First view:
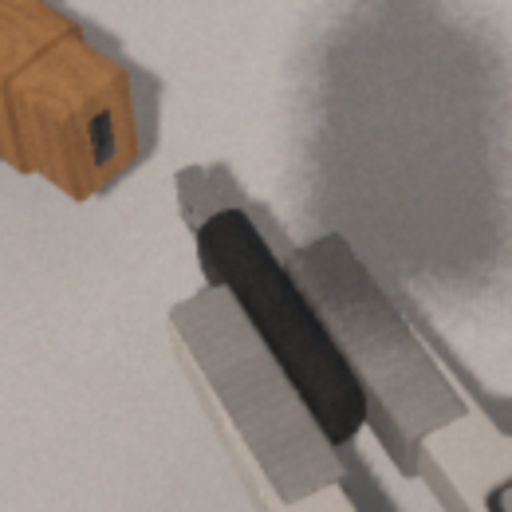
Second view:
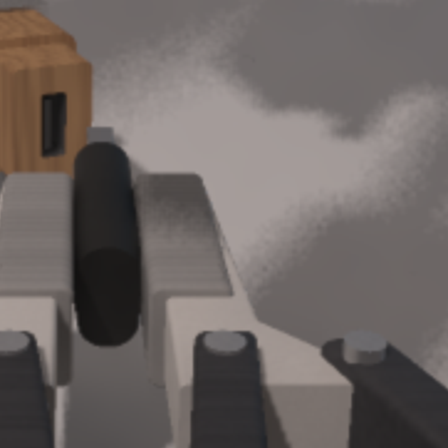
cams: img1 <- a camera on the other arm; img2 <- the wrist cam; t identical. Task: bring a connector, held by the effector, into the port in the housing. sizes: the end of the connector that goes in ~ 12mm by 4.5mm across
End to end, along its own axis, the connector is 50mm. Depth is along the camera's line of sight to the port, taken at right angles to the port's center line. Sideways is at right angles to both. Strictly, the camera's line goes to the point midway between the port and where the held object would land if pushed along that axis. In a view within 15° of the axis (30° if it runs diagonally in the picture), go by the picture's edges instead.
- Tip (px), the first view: (188, 189)
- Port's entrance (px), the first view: (102, 138)
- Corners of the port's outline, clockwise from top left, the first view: (87, 123), (108, 106), (116, 152), (96, 169)
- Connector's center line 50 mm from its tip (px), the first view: (340, 420)
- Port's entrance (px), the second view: (53, 125)
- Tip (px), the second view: (99, 159)
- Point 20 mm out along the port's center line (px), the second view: (94, 163)
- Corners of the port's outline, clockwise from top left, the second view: (40, 94), (66, 91), (66, 155), (41, 158)
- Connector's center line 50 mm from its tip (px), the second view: (108, 297)
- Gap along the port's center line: 18.9 mm
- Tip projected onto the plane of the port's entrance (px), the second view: (60, 123)
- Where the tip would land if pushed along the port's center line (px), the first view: (107, 132)
